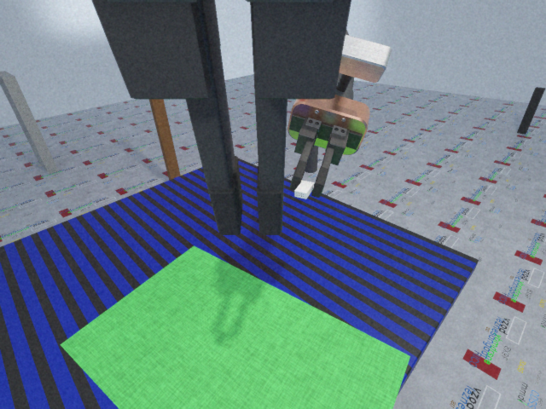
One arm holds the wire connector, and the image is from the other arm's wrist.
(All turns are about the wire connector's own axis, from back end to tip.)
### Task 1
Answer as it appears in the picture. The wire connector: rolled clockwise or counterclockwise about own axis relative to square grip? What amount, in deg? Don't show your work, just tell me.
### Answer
counterclockwise, 15.3°

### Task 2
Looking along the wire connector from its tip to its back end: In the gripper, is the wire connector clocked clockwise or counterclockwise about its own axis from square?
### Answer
counterclockwise
